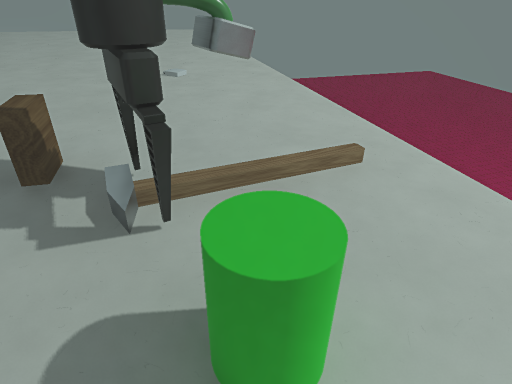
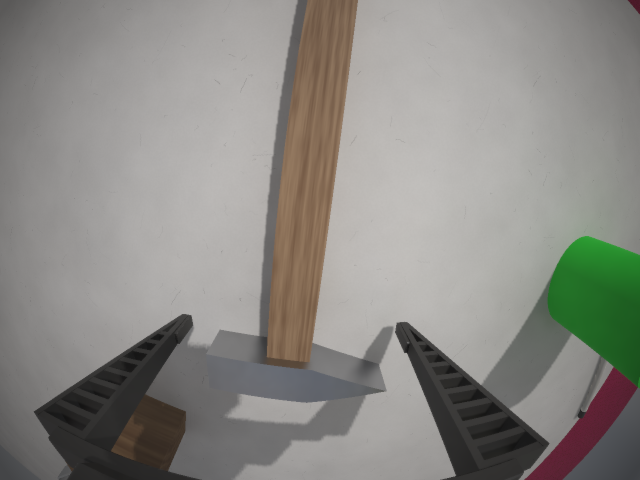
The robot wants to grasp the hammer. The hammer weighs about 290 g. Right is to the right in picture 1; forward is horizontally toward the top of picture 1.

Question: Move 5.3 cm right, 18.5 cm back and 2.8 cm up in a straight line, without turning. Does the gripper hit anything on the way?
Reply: Yes
